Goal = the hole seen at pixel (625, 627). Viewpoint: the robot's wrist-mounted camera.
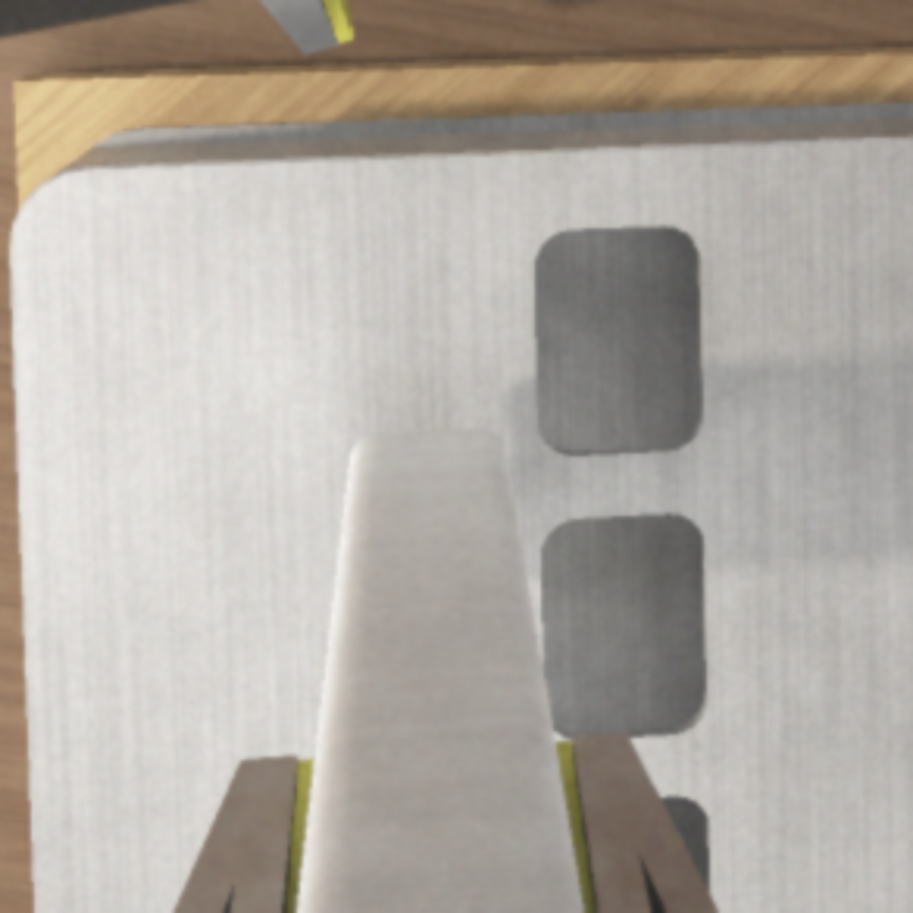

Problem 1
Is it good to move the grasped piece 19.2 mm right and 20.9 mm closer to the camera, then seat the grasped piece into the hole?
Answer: No. That move goes the wrong way. Move the grasped piece 19.2 mm right and 20.9 mm farther from the camera. Then push it straight in.
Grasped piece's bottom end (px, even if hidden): [430, 538]
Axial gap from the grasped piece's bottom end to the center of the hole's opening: 14.2 mm
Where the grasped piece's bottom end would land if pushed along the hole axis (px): [429, 486]
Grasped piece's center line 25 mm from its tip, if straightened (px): [433, 657]
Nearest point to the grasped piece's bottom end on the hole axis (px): [643, 691]
